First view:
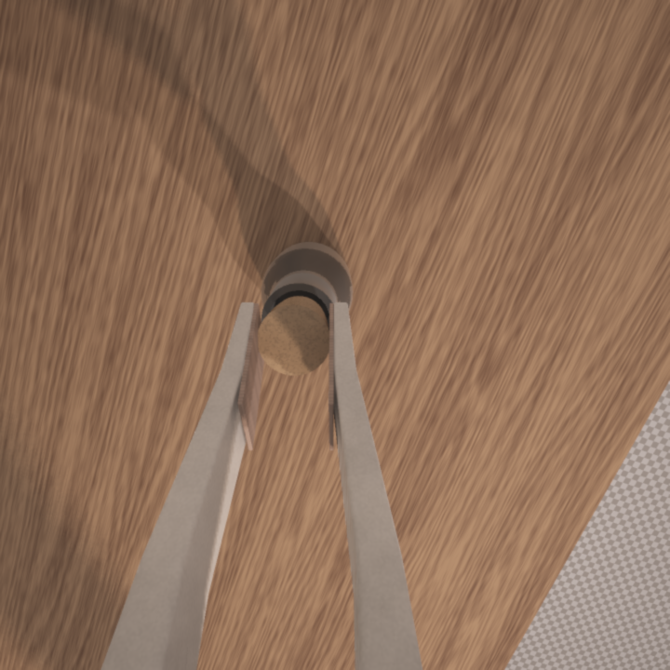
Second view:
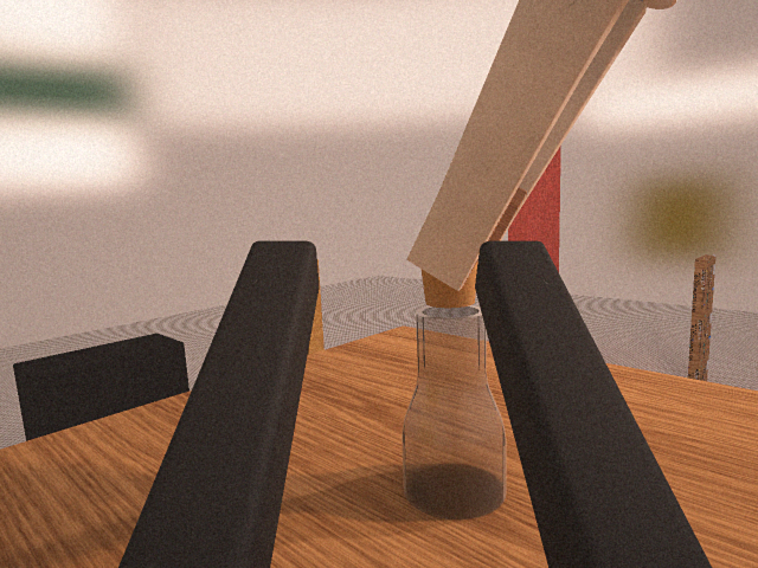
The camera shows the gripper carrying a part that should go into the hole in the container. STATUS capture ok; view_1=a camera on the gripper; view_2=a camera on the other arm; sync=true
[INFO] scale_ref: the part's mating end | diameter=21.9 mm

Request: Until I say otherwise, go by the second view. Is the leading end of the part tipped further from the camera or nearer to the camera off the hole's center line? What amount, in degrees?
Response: 0°
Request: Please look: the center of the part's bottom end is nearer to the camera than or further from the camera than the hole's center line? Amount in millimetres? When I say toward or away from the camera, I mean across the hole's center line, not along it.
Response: 0 mm
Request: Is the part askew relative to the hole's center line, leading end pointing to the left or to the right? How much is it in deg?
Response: 0°
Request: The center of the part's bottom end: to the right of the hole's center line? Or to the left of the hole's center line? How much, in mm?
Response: 0 mm
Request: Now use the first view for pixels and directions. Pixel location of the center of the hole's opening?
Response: (299, 320)
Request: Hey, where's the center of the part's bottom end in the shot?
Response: (299, 322)
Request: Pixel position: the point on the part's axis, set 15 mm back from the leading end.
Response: (296, 333)
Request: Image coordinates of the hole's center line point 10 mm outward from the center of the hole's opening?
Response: (297, 327)
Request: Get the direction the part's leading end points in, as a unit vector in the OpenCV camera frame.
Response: [0.00, -0.27, 0.96]
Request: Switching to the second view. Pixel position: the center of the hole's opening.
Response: (450, 311)
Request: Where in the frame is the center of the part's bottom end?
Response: (450, 302)
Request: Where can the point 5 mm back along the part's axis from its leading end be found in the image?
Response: (449, 290)
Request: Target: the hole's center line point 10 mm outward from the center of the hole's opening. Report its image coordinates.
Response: (449, 286)
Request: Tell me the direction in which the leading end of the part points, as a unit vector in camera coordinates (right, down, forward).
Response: [0.05, 0.98, 0.17]
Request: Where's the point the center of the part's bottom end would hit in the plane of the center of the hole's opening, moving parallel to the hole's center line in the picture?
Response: (450, 311)
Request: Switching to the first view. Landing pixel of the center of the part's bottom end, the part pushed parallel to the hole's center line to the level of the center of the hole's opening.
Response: (299, 320)
